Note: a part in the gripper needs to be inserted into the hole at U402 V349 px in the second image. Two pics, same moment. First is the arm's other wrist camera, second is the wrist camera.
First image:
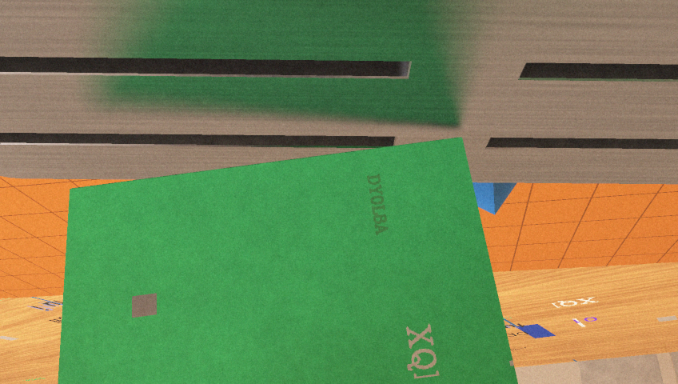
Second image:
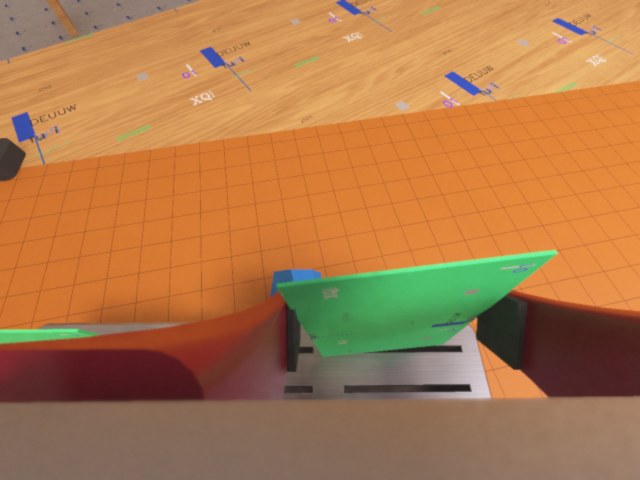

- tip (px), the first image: [266, 163]
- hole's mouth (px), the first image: [195, 140]
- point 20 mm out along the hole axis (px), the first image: [178, 277]
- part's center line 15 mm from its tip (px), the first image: [274, 269]
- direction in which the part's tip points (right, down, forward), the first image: [-0.12, -0.92, 0.38]
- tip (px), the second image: [382, 349]
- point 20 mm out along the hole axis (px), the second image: [414, 342]
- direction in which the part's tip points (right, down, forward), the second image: [0.12, 0.51, 0.85]
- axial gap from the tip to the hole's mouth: 0.004 m
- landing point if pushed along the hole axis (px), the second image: [380, 350]
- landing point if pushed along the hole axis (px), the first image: [267, 138]
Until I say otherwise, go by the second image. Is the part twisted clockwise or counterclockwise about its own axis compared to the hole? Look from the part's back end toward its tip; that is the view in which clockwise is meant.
counterclockwise
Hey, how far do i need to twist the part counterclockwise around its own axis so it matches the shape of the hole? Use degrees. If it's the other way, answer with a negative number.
-4
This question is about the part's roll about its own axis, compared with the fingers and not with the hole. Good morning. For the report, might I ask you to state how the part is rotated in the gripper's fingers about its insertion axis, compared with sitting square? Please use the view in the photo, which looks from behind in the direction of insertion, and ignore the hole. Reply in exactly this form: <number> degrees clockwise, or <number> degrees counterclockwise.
4 degrees counterclockwise
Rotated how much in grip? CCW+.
+4°
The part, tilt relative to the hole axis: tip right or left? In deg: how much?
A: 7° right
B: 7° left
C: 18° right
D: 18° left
A
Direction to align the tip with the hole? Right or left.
right
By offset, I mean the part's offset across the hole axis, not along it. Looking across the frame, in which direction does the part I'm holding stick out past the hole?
To the left.
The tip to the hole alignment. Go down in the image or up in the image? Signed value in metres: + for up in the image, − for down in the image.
0.001
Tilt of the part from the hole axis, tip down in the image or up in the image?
down
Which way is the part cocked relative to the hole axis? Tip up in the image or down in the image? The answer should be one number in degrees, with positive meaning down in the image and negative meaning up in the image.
3
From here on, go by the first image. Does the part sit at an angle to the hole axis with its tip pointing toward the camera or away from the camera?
toward
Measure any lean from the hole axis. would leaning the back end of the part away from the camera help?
no
